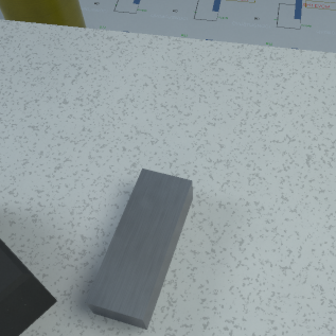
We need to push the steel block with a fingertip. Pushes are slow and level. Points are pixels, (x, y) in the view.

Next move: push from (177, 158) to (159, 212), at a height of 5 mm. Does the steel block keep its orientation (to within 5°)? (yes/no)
yes
